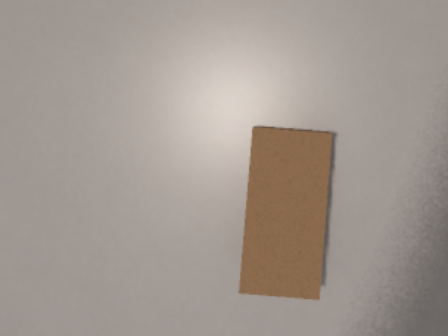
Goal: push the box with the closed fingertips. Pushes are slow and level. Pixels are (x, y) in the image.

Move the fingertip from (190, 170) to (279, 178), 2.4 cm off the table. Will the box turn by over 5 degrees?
Yes.

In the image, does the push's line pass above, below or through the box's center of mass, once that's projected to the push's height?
Above it

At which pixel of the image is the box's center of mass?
(286, 207)
